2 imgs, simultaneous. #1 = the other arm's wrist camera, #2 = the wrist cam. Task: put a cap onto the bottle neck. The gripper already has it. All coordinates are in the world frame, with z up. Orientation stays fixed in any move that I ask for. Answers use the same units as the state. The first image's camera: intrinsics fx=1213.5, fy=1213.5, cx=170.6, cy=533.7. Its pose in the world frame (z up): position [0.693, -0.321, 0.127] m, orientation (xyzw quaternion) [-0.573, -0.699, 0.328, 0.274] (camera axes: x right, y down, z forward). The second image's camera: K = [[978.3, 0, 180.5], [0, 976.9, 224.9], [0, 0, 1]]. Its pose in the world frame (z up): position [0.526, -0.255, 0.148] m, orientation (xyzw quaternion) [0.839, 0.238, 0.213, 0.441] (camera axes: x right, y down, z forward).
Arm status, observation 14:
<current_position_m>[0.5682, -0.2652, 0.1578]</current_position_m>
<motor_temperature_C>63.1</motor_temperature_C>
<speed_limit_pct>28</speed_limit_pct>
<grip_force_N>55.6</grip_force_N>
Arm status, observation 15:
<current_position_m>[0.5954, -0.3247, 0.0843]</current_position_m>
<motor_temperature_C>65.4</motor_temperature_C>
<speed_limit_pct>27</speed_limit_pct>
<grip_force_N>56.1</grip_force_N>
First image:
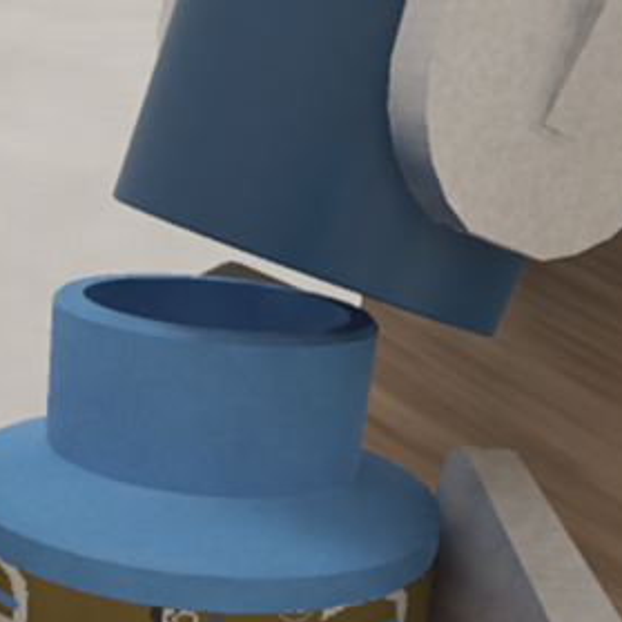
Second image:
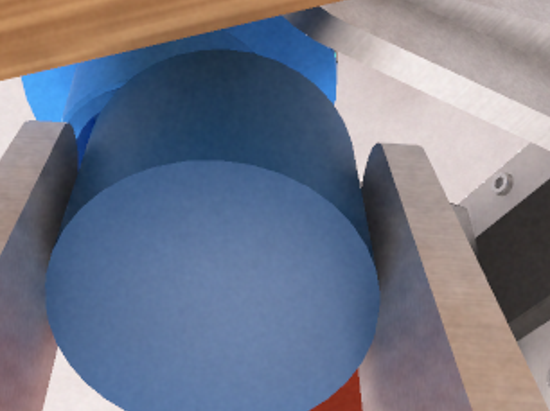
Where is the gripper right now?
[0.5954, -0.3247, 0.0843]
